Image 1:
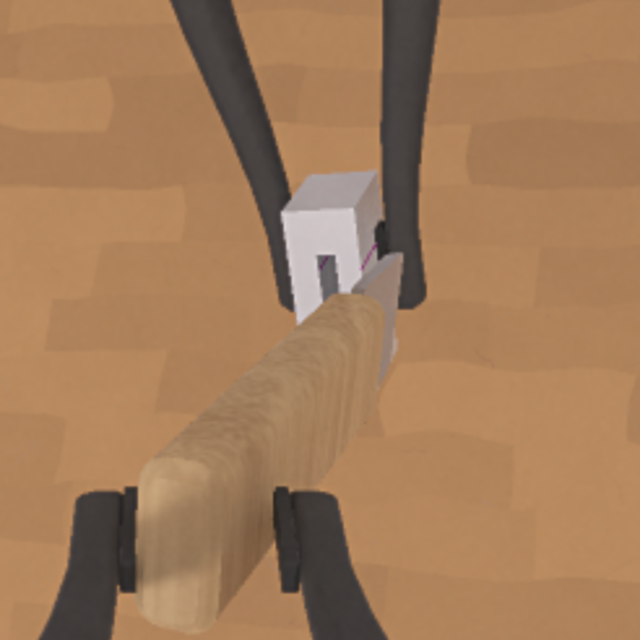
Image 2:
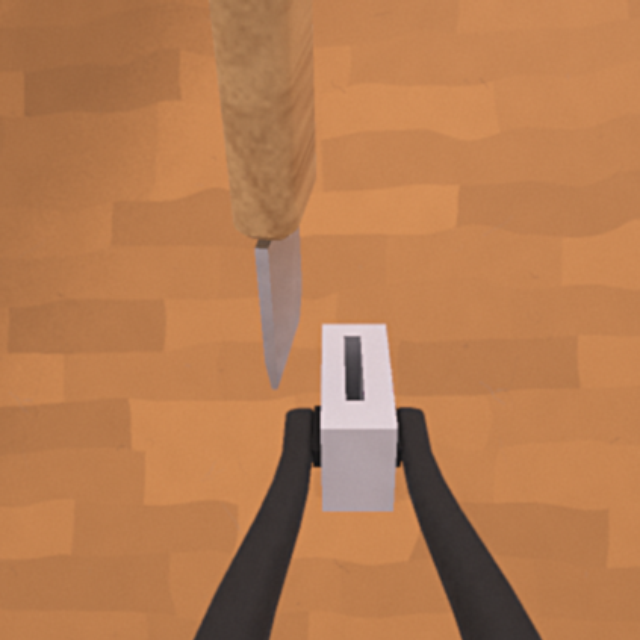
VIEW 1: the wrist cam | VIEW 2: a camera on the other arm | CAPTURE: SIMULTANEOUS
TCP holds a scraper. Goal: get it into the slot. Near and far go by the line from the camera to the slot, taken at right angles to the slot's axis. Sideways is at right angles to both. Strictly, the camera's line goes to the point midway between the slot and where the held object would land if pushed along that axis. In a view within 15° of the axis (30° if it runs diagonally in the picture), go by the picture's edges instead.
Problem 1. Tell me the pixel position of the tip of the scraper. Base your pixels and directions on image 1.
[394, 307]
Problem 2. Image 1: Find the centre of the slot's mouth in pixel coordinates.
[333, 314]
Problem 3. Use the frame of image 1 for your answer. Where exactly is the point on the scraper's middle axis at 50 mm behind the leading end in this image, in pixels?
[326, 383]
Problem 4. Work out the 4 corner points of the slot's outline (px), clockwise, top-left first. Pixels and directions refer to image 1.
[316, 255], [335, 254], [350, 370], [331, 371]
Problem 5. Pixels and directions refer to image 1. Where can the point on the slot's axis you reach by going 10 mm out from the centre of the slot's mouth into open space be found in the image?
[321, 335]
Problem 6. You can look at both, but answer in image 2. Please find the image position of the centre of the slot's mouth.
[353, 366]
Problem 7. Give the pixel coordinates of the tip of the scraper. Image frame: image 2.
[286, 353]
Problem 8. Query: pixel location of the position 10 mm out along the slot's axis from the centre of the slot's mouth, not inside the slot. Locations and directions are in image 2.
[354, 325]
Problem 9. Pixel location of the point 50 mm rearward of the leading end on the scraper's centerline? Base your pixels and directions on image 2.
[271, 119]
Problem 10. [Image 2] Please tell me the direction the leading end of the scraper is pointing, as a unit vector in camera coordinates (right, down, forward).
[0.01, 0.70, 0.72]
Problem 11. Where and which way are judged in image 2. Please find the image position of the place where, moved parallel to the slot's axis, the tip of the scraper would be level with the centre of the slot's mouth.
[287, 375]
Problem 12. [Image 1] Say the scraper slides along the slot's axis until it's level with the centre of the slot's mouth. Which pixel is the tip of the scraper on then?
[400, 295]
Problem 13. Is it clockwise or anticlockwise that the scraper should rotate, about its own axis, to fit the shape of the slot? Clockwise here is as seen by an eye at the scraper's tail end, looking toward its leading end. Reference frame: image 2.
Anticlockwise
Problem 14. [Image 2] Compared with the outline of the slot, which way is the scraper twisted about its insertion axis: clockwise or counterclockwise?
It's twisted clockwise.
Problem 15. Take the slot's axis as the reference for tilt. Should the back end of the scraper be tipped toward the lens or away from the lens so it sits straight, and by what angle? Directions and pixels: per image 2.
Away from the lens, 10°
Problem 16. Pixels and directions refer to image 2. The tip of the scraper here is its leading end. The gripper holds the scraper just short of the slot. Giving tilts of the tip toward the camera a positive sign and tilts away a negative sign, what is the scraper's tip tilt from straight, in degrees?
-10°
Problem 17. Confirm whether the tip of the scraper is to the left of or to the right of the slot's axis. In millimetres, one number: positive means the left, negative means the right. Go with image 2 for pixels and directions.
14.0
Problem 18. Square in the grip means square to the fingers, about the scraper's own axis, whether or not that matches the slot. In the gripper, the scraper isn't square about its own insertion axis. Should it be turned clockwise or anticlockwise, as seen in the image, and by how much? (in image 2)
anticlockwise, 3°
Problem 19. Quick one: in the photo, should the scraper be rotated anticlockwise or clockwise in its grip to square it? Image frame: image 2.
It should be rotated anticlockwise in its grip.
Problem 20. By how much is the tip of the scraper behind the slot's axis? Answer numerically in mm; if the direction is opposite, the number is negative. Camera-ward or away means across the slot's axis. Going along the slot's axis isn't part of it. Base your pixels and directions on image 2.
-3.3
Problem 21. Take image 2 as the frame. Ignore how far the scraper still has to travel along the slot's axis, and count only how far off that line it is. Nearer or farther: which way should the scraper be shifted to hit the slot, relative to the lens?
Farther
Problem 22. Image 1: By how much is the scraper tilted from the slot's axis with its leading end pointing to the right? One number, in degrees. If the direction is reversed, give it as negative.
5
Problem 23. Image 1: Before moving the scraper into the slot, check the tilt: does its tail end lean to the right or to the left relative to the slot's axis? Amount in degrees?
Left, 5°
